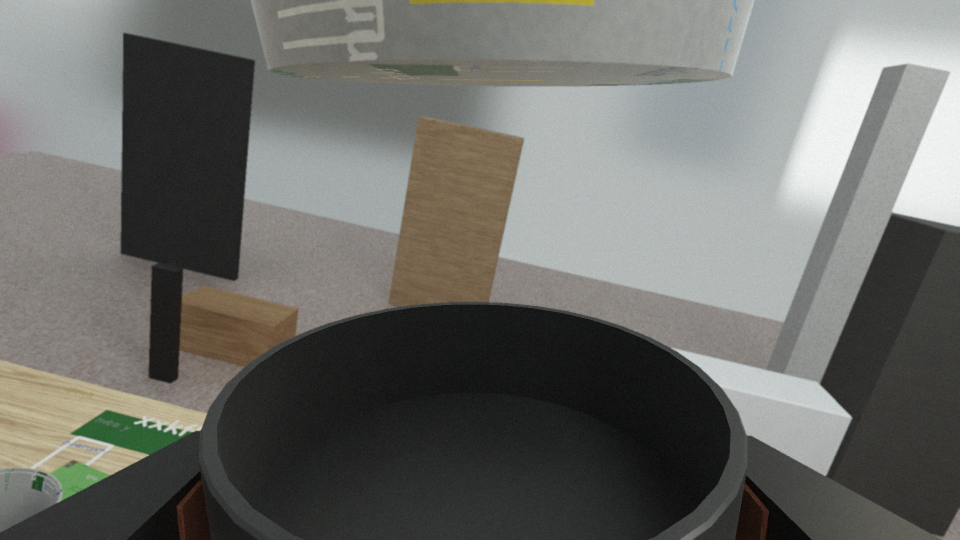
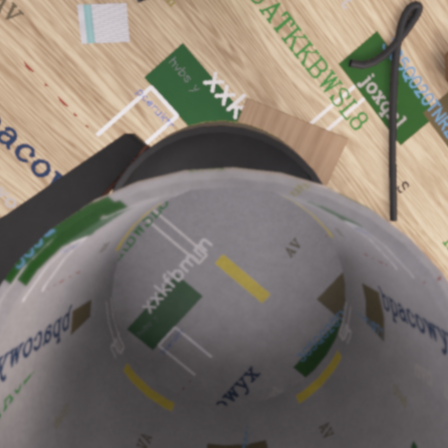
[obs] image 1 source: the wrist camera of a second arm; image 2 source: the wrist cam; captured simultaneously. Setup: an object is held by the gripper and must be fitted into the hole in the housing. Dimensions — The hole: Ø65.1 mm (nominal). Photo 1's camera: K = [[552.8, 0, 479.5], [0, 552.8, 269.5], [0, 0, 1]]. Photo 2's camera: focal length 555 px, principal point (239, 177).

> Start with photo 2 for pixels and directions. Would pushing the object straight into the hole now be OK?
Yes. It's lined up and straight, so guide it straight in.
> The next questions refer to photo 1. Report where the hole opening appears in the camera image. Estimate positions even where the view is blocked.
(475, 384)
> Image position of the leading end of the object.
(497, 77)
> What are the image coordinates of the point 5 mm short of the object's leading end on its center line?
(498, 33)
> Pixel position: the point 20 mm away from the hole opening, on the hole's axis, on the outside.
(476, 243)
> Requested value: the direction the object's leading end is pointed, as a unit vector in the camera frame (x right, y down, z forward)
[-0.01, 0.96, 0.28]
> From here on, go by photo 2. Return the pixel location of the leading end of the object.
(229, 296)
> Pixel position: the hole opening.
(219, 244)
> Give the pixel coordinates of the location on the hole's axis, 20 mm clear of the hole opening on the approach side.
(217, 266)
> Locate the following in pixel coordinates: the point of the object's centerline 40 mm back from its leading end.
(226, 397)
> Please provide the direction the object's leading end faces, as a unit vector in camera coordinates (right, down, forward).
[-0.01, -0.16, 0.99]
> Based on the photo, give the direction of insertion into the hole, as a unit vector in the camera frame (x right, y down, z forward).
[-0.01, -0.16, 0.99]
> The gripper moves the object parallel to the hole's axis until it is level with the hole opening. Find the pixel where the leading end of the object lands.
(230, 245)
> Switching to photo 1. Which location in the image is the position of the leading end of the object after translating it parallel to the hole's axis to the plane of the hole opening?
(491, 378)
